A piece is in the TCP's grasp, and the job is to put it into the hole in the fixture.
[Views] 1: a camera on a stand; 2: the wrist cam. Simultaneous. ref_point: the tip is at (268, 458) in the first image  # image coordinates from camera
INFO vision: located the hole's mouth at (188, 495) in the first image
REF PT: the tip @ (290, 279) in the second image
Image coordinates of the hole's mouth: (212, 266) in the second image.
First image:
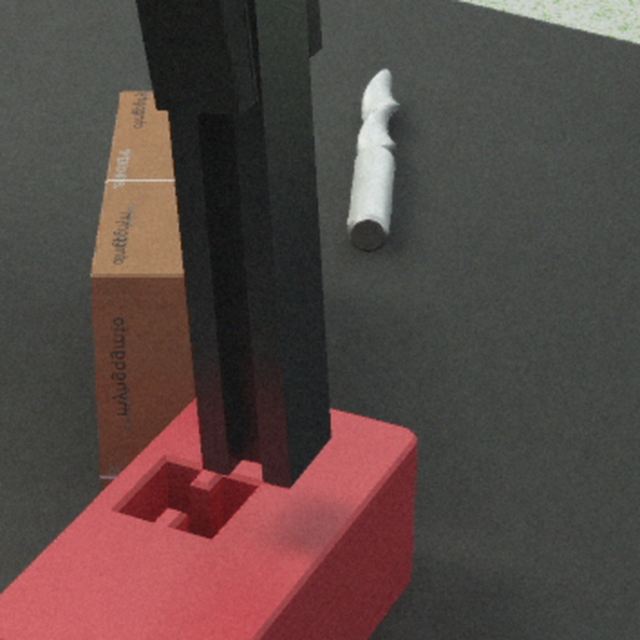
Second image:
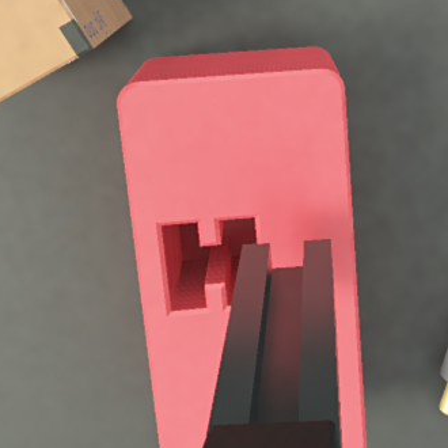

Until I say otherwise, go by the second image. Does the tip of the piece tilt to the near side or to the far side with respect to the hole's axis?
Near side
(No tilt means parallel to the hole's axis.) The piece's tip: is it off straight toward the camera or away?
Toward, by 3°.
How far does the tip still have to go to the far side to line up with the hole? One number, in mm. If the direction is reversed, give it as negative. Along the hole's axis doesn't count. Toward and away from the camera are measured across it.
3
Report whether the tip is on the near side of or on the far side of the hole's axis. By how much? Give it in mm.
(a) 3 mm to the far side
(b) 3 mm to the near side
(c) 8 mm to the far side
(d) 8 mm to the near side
b
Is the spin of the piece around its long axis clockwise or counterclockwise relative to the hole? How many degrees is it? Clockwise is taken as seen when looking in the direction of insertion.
0°
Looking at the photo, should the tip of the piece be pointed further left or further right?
It should be pointed further left.
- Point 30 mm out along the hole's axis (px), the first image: (185, 368)
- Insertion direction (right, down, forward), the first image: [0.03, 0.85, 0.53]
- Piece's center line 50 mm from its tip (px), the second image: (282, 405)
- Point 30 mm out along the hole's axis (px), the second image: (204, 321)
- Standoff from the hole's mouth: 14 mm
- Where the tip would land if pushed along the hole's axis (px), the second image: (288, 257)
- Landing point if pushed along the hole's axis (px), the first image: (267, 516)
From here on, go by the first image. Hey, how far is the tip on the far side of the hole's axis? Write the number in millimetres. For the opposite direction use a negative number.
-8
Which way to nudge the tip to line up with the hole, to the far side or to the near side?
Far side
